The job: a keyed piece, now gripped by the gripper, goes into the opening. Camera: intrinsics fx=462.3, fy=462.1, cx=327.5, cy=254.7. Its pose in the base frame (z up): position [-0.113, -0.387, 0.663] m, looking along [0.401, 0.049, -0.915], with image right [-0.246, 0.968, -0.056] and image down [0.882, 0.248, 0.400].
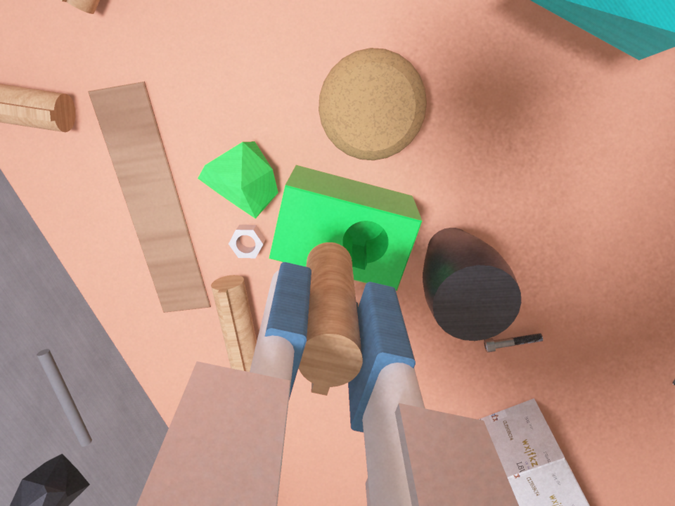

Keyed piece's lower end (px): [329, 263]
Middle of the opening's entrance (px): [365, 242]
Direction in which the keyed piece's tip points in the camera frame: [0.00, -0.41, 0.91]
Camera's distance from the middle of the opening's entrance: 20.7 cm
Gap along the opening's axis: 25 mm
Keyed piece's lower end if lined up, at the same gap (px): [366, 265]
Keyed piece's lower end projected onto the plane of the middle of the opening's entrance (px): [332, 240]

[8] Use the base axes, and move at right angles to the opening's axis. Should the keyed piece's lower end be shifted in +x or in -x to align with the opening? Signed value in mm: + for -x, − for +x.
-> 3

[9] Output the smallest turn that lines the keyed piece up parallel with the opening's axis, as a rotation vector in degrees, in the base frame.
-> [3, 0, 0]

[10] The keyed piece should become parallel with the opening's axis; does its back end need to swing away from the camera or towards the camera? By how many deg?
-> Towards, 1°

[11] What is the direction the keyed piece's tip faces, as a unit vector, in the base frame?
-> [0.00, -0.06, -1.00]

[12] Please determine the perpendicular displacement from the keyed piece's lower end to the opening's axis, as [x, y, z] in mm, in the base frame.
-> [-2.9, 14.7, 0.0]
